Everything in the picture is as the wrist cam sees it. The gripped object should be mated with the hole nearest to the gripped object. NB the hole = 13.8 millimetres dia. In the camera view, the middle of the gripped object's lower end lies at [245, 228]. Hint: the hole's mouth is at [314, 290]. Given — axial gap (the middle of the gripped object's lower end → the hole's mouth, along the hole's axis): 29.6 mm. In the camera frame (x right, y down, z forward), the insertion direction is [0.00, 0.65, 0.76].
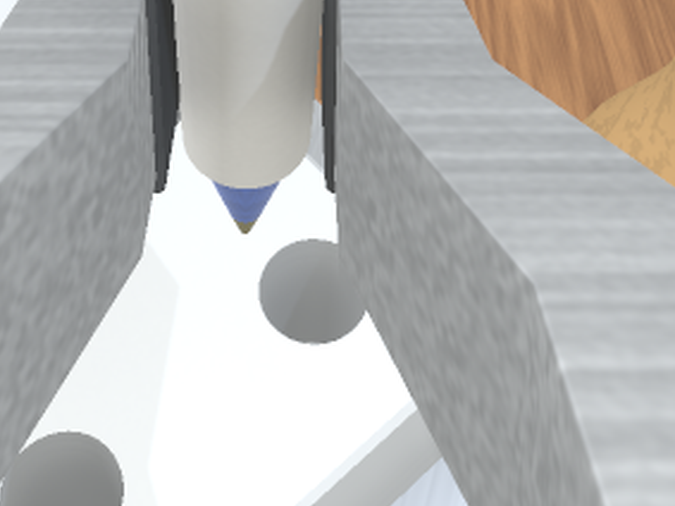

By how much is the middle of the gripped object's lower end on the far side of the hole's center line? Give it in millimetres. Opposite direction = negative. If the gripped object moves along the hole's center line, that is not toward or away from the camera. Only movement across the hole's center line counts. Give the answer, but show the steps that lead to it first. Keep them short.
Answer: Leading end at [245, 228], hole at [314, 290]
Gap along the axis ≈ 29.6 mm
Pushed straight in, it lands at [252, 344]
Its miss has a component of 53.0 px towards the camera
Scale that way ≈ 7.88 px/mm
Offset = 53.0 / 7.88 = 6.7 mm
Answer: -6.7
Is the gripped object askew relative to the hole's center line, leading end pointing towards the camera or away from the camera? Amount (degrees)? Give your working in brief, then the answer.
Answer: If it were straight, the gripped object would be seen about 27° from end-on
It's seen about 27° from end-on
Its top leans 27 - 27 = 0°
Answer: 0°
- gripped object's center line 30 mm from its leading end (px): [247, 53]
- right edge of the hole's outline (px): [369, 289]
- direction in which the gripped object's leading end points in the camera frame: [-0.04, 0.65, 0.76]
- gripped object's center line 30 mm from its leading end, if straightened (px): [233, 54]
